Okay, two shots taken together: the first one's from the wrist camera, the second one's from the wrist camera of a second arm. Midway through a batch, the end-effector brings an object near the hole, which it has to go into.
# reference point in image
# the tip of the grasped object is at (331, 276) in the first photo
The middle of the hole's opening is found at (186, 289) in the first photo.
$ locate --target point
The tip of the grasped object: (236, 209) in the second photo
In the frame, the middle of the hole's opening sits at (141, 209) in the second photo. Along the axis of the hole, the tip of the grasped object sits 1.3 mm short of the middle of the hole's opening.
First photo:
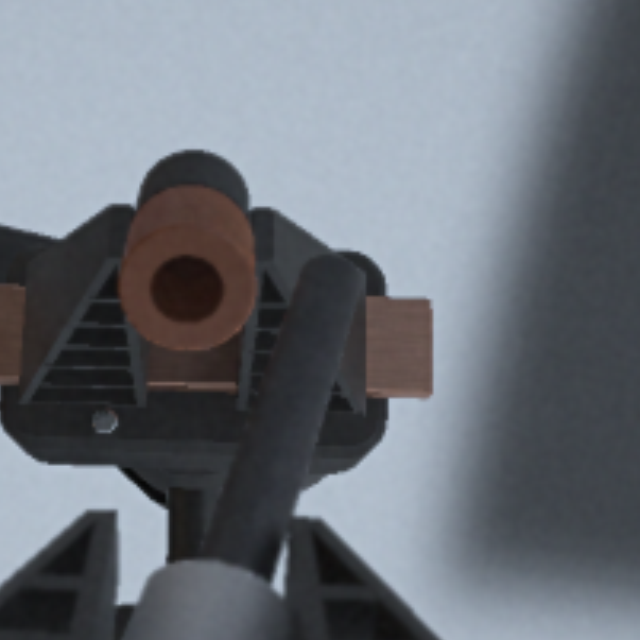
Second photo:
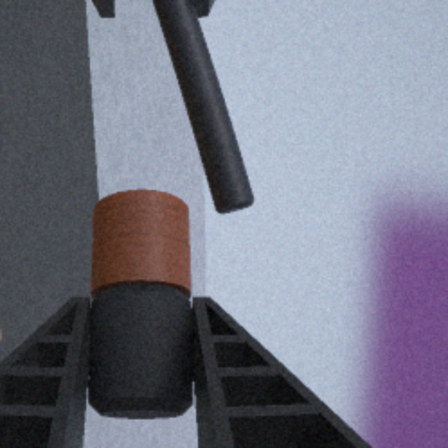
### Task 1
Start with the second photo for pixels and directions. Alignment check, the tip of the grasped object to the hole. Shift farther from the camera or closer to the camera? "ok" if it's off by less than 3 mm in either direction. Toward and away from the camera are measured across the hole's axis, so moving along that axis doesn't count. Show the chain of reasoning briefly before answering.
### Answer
The second photo: leading end at (236, 209), hole at (141, 209)
The first photo: leading end at (331, 276), hole at (186, 289)
Let g be the gap along the axis, d the offset away from the second photo's camera, and s the offset to the right in the second photo
s ≈ 17.4 mm
In the second photo it looks 0.0 mm out along the axis: 0.91 g - 0.42 d + 0.04 s = 0.0
In the first photo it looks -3.1 mm out along the axis: 0.38 g - 0.92 d + 0.03 s = -3.1
Solving: g = 1.3 mm, d = 4.5 mm
Final answer: closer
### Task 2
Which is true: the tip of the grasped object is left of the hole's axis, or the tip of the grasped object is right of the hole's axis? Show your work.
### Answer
Leading end at (236, 209), hole at (141, 209)
Gap along the axis ≈ 1.3 mm
Pushed straight in, it lands at (236, 216)
Its miss has a component of 95.6 px right
Scale that way ≈ 5.51 px/mm
Offset = 95.6 / 5.51 = 17.4 mm
Final answer: right
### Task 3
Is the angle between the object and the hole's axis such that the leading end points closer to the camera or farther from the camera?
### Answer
farther
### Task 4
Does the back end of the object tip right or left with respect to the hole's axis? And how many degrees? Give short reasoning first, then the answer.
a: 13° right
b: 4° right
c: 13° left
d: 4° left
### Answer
Leading end at (236, 209)
30 mm back along its center line: (192, 61)
If it were straight, that would be at (225, 78)
The difference has a component of 34.2 px left
At about 4.97 px/mm, that's 34.2 / 4.97 = 6.9 mm
Its back end leans asin(6.9 / 30) = 13° that way, so its leading end points right
Final answer: c
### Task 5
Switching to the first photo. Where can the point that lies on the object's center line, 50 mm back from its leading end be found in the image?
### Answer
(222, 605)
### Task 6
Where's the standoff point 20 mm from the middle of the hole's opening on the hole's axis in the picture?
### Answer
(181, 360)
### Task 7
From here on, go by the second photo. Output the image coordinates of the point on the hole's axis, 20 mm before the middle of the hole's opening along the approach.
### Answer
(140, 116)
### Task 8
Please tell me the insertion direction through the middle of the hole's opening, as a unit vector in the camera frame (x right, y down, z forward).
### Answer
[-0.01, 0.92, -0.38]
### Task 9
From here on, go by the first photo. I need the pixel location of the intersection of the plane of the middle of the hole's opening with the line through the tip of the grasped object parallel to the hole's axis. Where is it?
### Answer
(330, 272)
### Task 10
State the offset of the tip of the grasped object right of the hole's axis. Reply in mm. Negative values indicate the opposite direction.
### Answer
17.9
